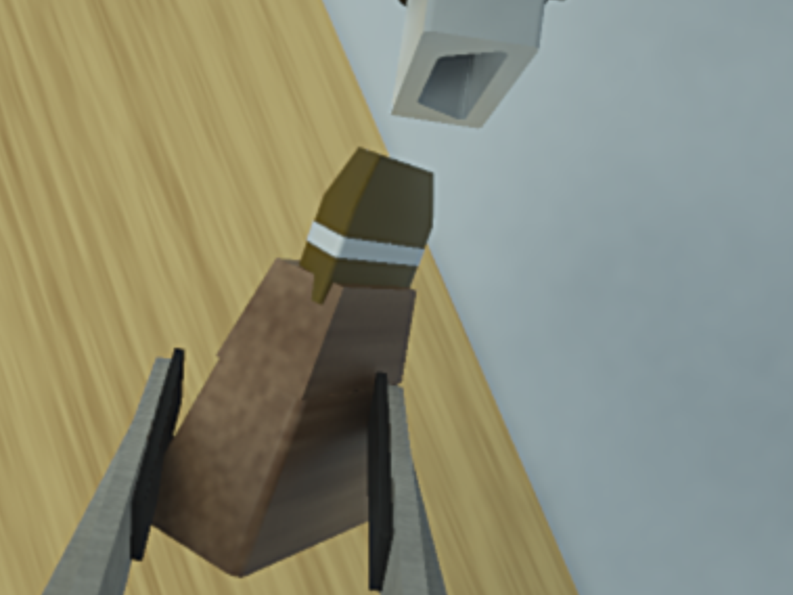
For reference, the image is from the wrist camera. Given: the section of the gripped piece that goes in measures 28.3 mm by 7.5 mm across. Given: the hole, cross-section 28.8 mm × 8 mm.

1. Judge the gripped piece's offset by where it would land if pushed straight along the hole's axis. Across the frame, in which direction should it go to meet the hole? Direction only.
right
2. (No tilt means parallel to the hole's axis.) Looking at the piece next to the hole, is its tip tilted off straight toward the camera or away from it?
Its tip is tilted off toward the camera.
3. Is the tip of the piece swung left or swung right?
It's swung right.
